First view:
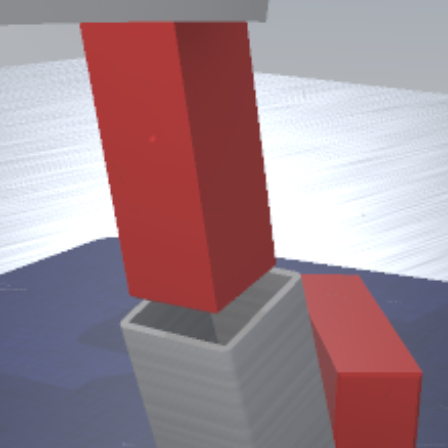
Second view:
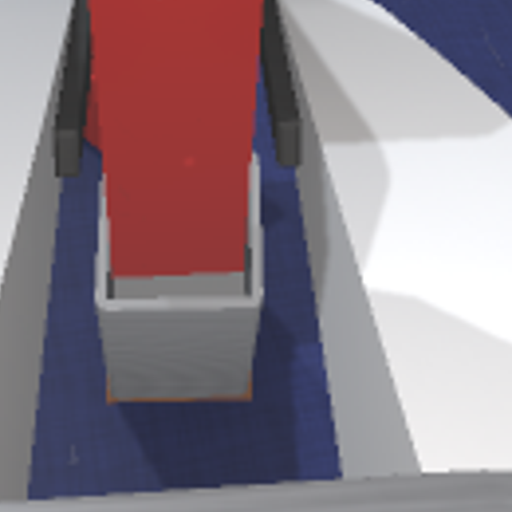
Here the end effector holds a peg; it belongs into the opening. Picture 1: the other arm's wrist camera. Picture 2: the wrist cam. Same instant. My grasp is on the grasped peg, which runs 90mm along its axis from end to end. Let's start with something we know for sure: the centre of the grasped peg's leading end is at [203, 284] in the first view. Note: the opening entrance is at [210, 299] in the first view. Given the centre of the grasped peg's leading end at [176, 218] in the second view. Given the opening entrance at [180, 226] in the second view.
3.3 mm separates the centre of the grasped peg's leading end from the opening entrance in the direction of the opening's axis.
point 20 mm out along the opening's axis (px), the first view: [186, 204]
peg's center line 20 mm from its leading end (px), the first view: [188, 180]
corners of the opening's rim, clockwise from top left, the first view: [128, 322], [196, 257], [292, 276], [225, 346]
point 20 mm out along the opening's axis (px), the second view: [180, 172]
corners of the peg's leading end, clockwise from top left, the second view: [120, 171], [230, 166], [236, 269], [119, 275]
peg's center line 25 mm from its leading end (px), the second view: [176, 127]
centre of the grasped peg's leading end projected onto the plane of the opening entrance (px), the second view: [176, 227]
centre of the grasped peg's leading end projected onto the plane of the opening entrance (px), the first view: [207, 299]

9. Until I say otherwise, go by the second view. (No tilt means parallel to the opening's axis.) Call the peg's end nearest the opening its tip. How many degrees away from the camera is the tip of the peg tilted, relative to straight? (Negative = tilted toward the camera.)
-7°
